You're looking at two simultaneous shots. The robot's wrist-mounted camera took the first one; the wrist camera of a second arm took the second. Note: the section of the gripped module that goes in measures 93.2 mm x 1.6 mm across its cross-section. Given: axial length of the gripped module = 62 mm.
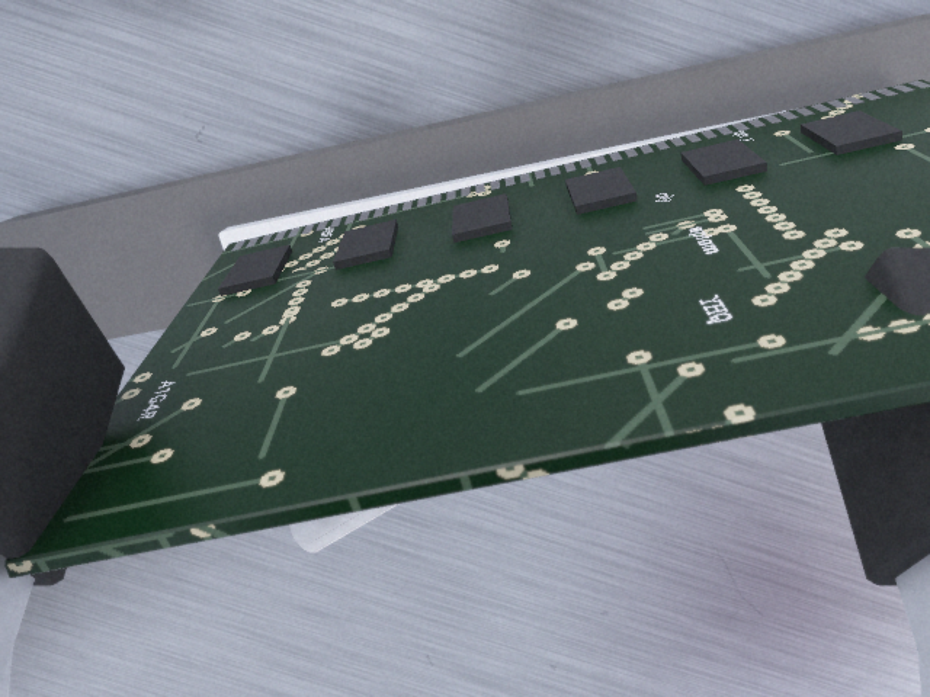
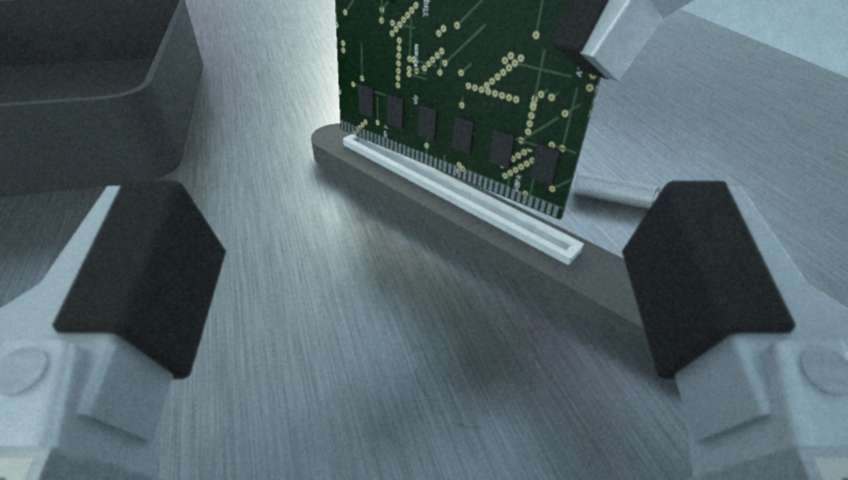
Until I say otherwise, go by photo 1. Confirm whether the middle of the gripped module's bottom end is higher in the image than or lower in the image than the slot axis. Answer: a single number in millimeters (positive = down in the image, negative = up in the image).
-5.0
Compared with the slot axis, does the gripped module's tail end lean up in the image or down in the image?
Down
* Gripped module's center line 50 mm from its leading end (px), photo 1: [626, 351]
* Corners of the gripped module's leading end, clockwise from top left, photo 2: [344, 131], [347, 130], [555, 215], [552, 217]
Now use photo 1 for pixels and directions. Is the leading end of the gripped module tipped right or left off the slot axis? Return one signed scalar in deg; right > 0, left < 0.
-5
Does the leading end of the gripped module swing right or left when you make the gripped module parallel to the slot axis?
Right
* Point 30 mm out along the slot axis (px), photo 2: [454, 105]
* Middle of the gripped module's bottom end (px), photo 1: [558, 170]
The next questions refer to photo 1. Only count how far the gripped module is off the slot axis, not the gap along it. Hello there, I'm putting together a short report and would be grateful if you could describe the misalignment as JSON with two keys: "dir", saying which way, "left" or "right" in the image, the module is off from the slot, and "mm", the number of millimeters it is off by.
{"dir": "right", "mm": 1.6}
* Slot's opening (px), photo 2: [447, 184]
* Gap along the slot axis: 8.1 mm
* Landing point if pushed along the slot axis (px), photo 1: [557, 161]
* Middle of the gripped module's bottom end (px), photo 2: [435, 167]
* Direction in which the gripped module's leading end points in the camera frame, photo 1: [0.00, -0.48, 0.88]
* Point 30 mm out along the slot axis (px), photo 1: [545, 251]
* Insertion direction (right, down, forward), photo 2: [-0.03, 0.74, 0.67]
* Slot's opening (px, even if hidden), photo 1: [544, 196]
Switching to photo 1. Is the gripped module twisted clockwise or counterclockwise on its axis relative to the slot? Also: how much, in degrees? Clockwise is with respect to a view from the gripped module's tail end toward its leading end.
Counterclockwise, 1°
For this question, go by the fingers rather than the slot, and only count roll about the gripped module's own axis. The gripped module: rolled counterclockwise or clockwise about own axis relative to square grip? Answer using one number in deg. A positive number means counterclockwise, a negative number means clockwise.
+14
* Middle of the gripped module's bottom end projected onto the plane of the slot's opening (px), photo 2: [433, 187]
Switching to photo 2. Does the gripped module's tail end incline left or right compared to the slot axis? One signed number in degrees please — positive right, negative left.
+1
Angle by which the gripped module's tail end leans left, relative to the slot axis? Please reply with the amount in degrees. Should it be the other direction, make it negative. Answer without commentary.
-1
